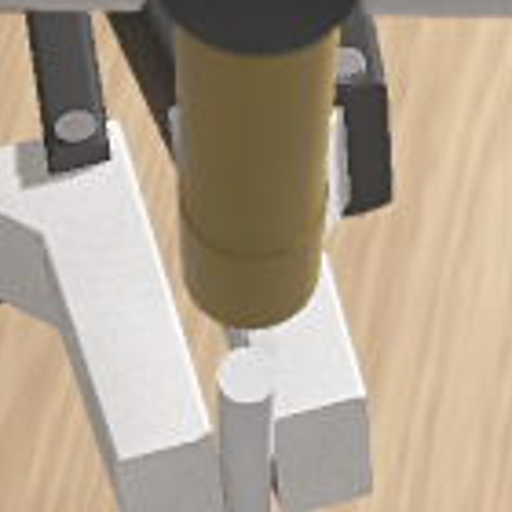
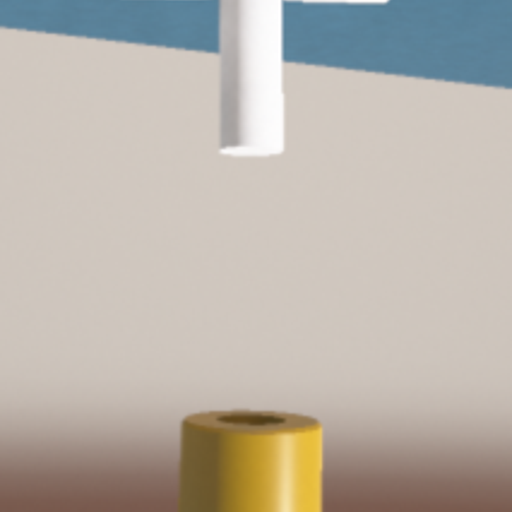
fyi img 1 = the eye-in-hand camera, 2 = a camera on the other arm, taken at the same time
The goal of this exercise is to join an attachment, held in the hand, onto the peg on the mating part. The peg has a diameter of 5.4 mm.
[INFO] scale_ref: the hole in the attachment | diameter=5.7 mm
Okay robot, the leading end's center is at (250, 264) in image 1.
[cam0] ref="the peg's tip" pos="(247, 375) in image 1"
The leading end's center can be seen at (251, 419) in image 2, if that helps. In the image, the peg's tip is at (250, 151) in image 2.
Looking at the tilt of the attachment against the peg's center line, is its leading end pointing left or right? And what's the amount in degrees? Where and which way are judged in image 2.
right, 2°
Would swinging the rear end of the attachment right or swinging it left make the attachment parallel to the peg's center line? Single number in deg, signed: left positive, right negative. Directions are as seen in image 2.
-2
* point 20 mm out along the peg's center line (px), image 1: (249, 274)
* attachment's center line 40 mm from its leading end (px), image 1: (256, 37)
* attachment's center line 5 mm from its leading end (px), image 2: (250, 484)
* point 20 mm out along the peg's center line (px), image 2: (251, 394)
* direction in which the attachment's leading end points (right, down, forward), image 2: [0.02, -0.98, 0.19]
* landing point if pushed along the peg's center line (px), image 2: (251, 151)
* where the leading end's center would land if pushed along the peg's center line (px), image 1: (248, 375)
